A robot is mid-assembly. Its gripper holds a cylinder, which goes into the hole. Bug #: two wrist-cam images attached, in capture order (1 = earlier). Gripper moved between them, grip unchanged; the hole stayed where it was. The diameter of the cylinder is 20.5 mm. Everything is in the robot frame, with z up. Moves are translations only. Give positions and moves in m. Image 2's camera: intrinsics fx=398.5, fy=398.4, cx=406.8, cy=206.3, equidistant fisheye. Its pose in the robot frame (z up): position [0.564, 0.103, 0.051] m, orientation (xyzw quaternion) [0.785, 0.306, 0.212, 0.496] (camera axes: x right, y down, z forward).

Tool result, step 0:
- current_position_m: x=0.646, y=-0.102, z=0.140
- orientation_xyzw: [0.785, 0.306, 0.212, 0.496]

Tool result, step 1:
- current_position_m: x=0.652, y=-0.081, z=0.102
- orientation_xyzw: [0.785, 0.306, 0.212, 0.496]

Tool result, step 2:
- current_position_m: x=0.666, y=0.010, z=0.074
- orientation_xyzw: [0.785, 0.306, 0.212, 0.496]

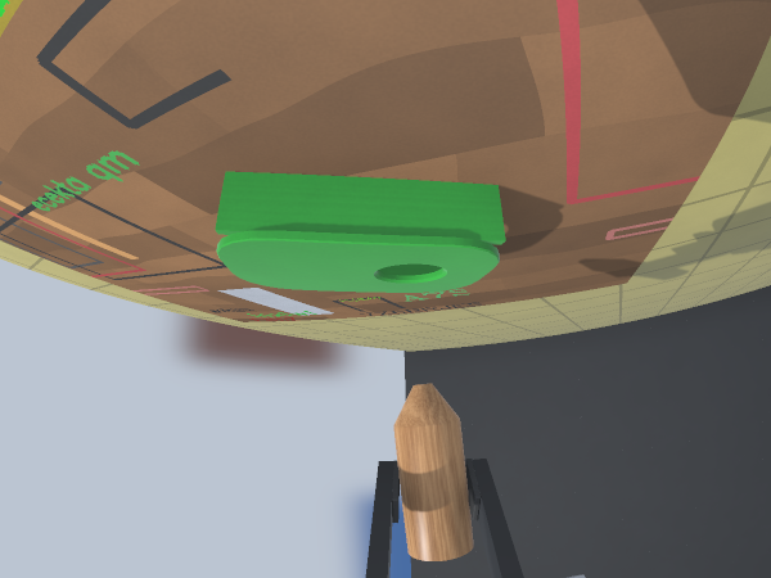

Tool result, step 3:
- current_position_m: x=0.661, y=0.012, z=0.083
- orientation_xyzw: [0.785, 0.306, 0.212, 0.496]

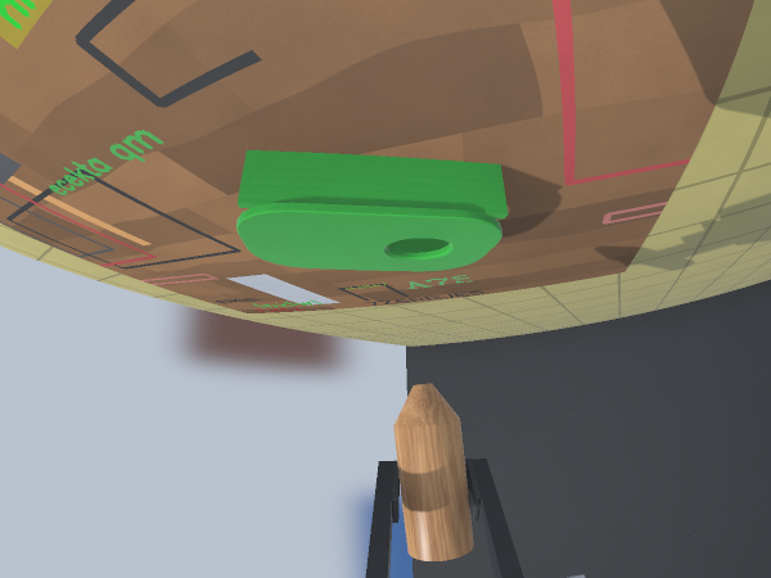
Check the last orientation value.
[0.785, 0.306, 0.212, 0.496]
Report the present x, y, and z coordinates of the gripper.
x=0.661, y=0.012, z=0.083
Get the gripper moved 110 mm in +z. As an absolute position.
x=0.661, y=0.012, z=0.193
